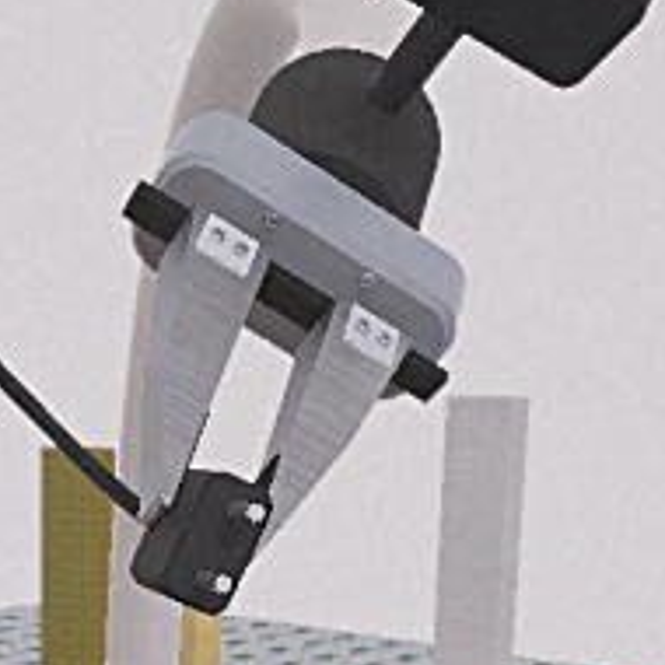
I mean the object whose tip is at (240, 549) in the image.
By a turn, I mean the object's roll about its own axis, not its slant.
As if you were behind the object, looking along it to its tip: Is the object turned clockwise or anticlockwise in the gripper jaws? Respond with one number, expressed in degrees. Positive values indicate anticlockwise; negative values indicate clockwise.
-5

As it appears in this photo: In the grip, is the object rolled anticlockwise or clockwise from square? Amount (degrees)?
5° anticlockwise

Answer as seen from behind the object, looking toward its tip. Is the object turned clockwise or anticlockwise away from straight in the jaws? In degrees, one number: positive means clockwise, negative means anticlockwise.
5
